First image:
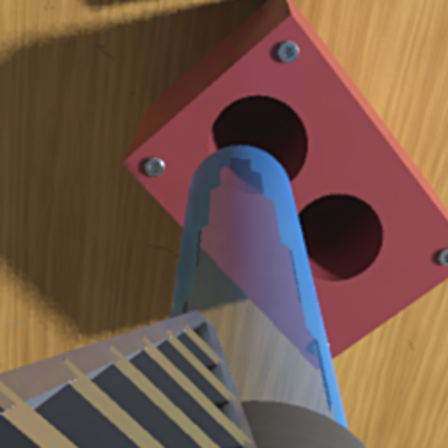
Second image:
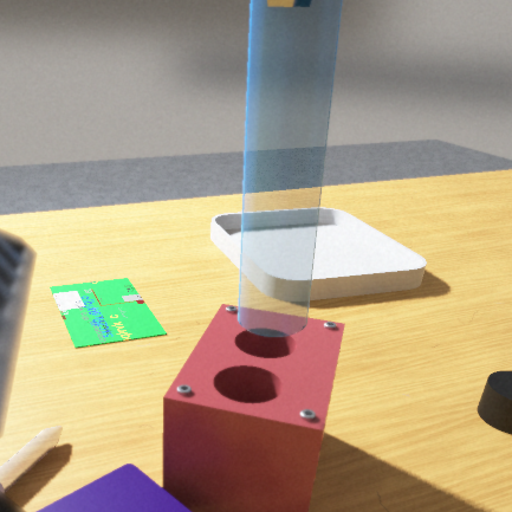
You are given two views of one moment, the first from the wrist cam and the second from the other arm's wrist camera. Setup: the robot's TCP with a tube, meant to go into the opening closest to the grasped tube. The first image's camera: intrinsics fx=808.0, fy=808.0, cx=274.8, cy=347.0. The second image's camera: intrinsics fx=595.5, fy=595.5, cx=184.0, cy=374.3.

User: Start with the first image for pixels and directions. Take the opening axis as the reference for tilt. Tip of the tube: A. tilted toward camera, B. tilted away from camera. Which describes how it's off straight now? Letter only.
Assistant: B

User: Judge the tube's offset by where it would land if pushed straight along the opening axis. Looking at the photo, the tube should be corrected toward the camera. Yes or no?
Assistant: Yes

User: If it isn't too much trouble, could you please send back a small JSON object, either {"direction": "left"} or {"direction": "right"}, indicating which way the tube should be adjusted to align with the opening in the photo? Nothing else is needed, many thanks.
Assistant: {"direction": "right"}

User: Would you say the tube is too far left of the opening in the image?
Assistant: Yes
